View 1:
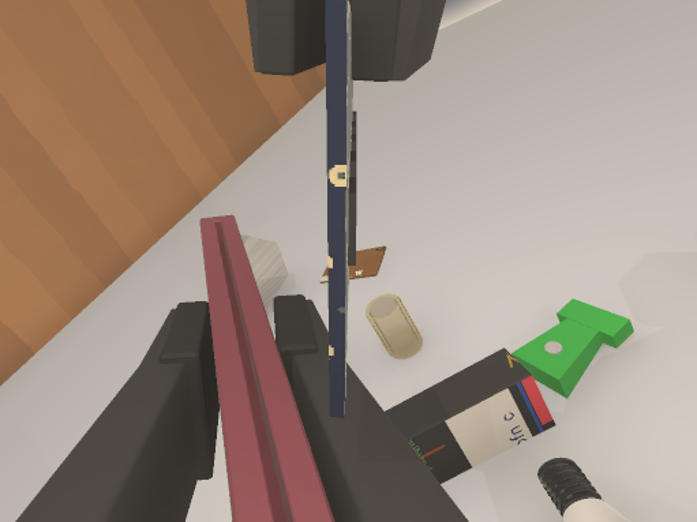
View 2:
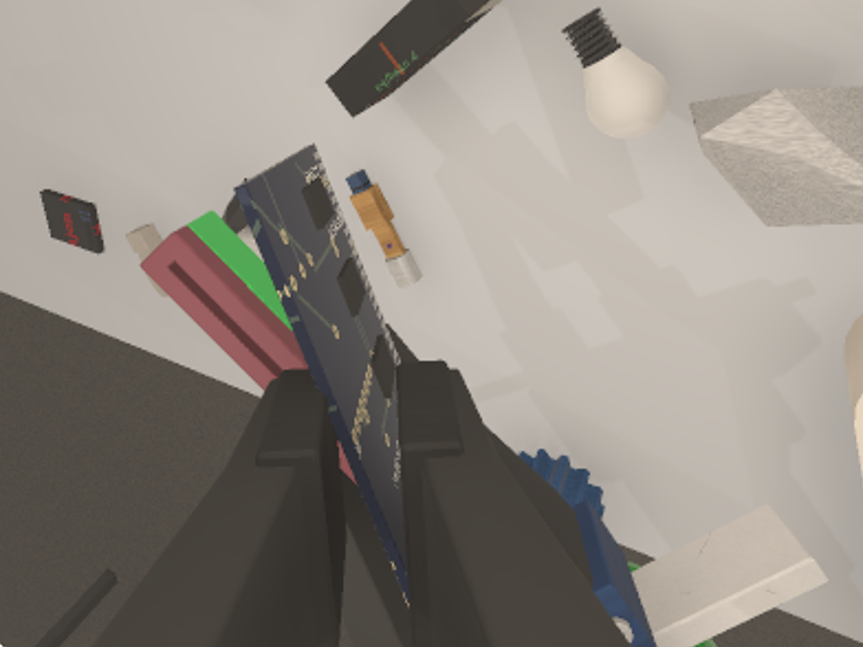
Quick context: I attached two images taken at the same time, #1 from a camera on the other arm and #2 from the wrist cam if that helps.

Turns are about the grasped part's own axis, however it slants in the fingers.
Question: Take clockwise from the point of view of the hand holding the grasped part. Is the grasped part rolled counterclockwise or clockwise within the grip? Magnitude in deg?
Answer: Counterclockwise, 17°
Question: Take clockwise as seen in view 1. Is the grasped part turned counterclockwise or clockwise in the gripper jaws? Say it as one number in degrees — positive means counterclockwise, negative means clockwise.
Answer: +17
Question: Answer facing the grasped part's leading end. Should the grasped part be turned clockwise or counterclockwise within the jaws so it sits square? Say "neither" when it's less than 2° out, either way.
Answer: Counterclockwise
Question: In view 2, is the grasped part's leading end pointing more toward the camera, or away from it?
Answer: Away
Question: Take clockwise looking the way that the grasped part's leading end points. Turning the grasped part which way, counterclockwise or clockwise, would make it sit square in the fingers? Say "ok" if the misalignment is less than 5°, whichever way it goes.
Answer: Clockwise
